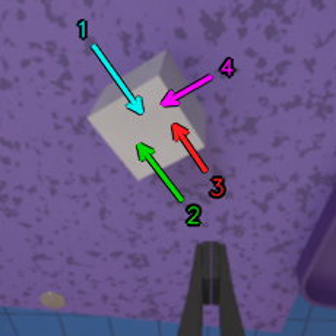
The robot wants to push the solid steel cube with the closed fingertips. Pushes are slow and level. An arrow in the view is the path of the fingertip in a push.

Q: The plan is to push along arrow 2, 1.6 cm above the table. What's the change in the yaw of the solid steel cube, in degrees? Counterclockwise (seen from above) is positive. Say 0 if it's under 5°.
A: -16
